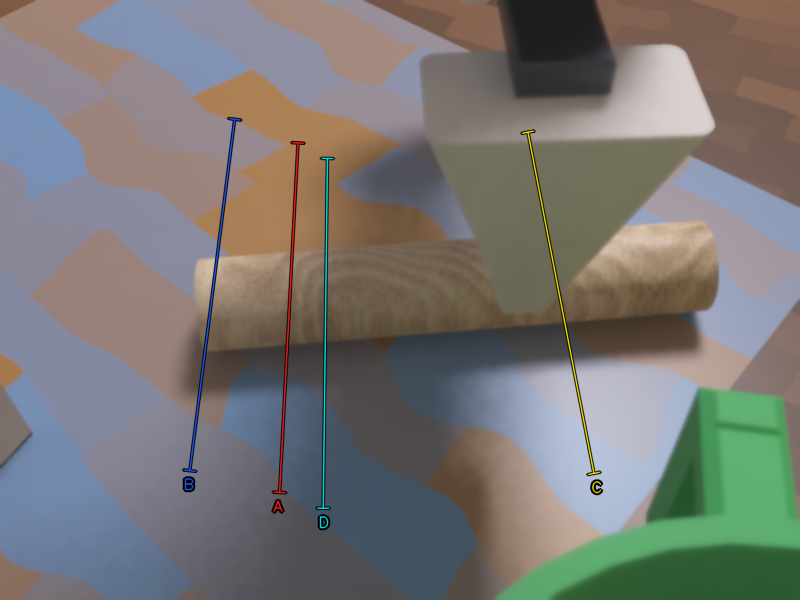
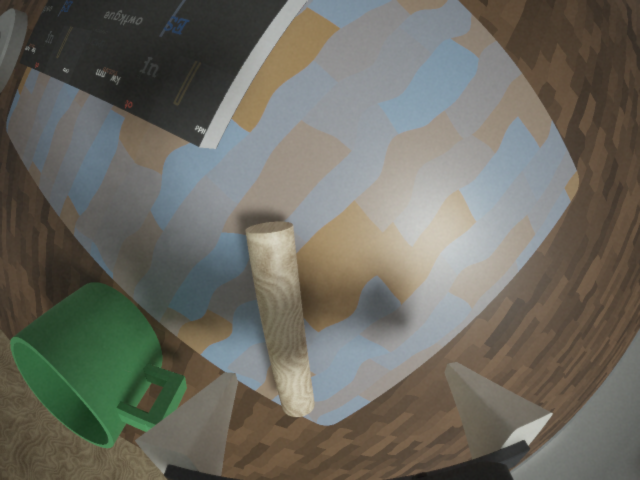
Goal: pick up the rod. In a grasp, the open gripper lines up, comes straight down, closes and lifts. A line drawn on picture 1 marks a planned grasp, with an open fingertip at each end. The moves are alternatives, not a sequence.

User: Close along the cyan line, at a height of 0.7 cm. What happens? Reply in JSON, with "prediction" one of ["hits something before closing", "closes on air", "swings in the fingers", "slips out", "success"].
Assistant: {"prediction": "success"}

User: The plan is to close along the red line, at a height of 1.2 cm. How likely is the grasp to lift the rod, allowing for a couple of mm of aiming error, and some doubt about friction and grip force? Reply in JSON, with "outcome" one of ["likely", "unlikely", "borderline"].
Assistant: {"outcome": "likely"}
